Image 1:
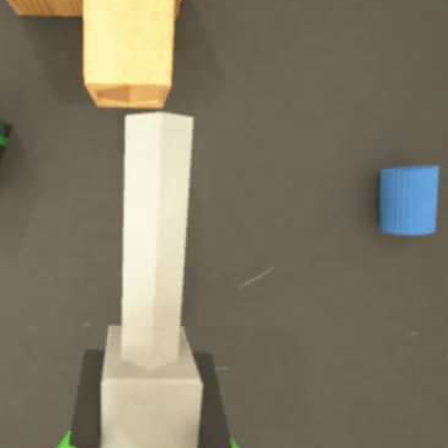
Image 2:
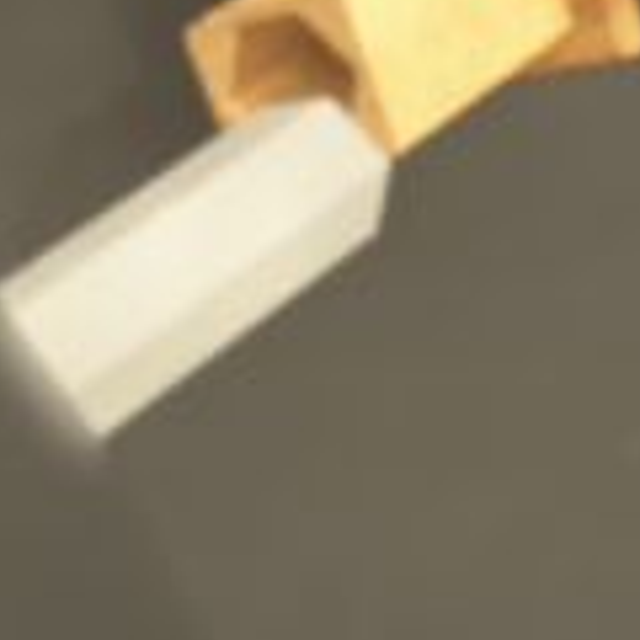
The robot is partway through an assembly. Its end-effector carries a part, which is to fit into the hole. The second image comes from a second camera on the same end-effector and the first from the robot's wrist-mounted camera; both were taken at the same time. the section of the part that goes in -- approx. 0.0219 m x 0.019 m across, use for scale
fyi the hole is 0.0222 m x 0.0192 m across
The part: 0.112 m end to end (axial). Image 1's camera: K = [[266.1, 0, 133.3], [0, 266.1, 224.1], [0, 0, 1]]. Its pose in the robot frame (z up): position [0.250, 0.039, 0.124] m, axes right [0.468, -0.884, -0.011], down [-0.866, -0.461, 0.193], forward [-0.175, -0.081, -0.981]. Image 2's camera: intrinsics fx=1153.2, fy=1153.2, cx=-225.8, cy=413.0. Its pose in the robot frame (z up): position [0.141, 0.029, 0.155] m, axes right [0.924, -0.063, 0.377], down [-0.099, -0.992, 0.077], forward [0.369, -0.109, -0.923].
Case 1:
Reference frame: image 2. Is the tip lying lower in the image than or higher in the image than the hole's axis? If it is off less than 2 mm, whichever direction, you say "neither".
lower
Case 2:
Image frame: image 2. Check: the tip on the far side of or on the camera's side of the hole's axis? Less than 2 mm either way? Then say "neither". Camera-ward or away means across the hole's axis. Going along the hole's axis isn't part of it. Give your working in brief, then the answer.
Image 2: tip at [316, 170], hole at [285, 89]
Image 1: tip at [157, 120], hole at [128, 97]
Let g be the gap along the axis, d the offset away from image 2's camera, and s the offset downward in image 2
s ≈ 11.3 mm
In image 2 it looks 2.3 mm out along the axis: 0.72 g + 0.69 d - 0.03 s = 2.3
In image 1 it looks 6.1 mm out along the axis: 0.97 g + 0.23 d - 0.09 s = 6.1
Solving: g = 8.5 mm, d = -5.1 mm
=> camera's side
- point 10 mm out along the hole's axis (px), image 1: [128, 129]
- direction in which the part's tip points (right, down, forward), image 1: [0.02, -0.98, -0.19]
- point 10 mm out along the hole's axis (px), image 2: [236, 122]
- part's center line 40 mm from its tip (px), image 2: [98, 324]
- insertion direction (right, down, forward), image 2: [0.80, -0.53, 0.28]
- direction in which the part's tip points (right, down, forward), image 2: [0.80, -0.53, 0.28]
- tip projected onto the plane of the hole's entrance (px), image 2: [359, 139]
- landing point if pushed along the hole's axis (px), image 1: [158, 89]
